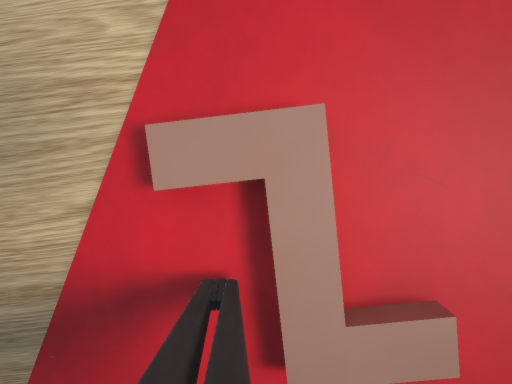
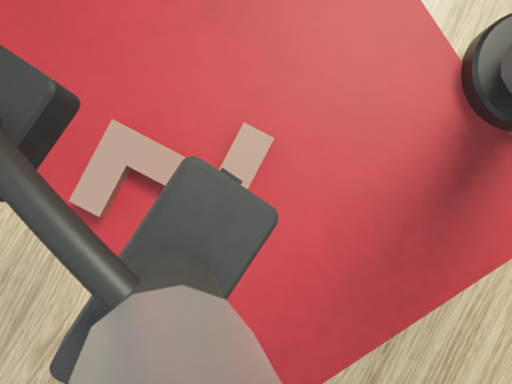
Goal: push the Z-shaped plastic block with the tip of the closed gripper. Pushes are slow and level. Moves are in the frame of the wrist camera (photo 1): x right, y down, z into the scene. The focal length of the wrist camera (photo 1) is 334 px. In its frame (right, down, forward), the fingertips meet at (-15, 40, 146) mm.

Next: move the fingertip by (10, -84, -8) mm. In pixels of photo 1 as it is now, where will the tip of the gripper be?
(243, 85)

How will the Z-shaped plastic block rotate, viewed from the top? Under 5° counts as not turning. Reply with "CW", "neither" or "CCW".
CW

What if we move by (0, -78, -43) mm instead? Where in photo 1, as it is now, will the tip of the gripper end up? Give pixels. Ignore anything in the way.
(206, 68)
